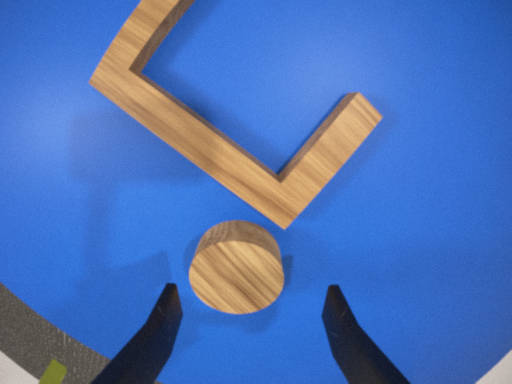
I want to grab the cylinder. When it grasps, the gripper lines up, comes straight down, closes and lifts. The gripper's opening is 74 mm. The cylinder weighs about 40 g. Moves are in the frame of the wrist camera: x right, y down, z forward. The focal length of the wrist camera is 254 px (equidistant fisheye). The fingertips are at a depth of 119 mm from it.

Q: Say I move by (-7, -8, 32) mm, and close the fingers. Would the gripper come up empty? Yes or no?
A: No

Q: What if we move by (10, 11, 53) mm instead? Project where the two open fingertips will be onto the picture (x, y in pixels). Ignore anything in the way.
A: (215, 285) and (318, 285)

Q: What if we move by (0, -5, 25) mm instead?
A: (191, 277) and (314, 278)

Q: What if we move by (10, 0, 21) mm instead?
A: (206, 287) and (331, 286)
